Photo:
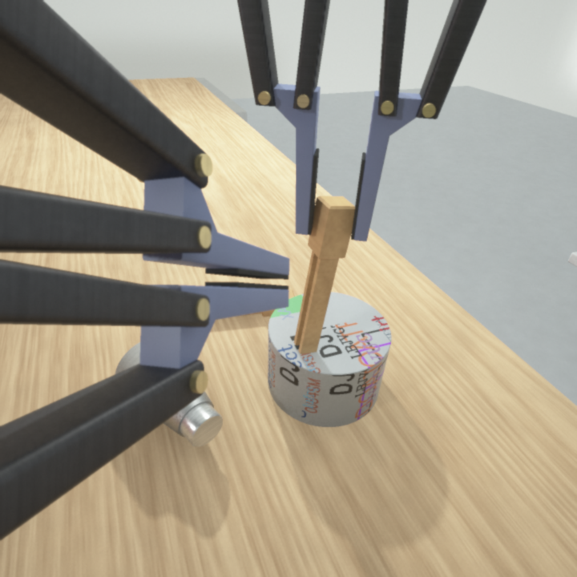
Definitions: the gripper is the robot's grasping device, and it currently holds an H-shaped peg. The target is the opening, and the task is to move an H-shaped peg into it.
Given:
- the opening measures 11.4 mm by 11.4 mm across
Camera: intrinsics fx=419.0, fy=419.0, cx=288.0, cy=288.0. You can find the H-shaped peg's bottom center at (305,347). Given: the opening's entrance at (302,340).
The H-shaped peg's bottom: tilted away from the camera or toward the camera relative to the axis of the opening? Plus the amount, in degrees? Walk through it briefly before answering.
If it were straight, the H-shaped peg would be seen about 46° from end-on
It's seen about 51° from end-on
Its top leans 51 - 46 = 5° away from the camera, so its bottom points toward the camera
So: toward, 5 deg
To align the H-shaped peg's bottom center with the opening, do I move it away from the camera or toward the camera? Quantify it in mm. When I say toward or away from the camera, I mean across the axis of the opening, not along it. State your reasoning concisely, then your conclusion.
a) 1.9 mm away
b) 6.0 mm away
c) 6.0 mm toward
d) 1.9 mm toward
Bottom at (305,347), opening at (302,340)
Gap along the axis ≈ 1.0 mm
Pushed straight in, it lands at (305,348)
Its miss has a component of 7.4 px toward the camera
Scale that way ≈ 1.24 px/mm
Offset = 7.4 / 1.24 = 6.0 mm
So: b
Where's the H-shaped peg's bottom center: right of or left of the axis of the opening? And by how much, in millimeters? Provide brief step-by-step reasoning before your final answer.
Bottom at (305,347), opening at (302,340)
Gap along the axis ≈ 1.0 mm
Pushed straight in, it lands at (305,348)
Its miss has a component of 3.2 px right
Scale that way ≈ 1.77 px/mm
Offset = 3.2 / 1.77 = 1.8 mm
So: right, 1.8 mm
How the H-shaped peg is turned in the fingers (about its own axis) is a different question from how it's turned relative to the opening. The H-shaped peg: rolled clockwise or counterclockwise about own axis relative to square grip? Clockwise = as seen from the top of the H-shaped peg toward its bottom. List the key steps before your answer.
Across its bottom, its midline runs from (296,348) to (313,346)
Square in the fingers, that would run from (296,345) to (313,349)
So it's rolled about 30° counterclockwise
So: counterclockwise
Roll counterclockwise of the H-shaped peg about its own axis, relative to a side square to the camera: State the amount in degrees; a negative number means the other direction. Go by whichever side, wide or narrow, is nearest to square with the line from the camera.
30
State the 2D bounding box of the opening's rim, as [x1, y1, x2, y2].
[290, 332, 314, 349]
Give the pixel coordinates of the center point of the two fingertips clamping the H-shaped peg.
(331,232)
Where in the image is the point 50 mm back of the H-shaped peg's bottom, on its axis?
(322,269)
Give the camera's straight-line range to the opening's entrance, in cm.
24.2 cm
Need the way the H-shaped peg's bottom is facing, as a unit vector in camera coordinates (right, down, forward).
[-0.15, 0.84, 0.52]
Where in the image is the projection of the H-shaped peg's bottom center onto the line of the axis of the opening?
(302,339)
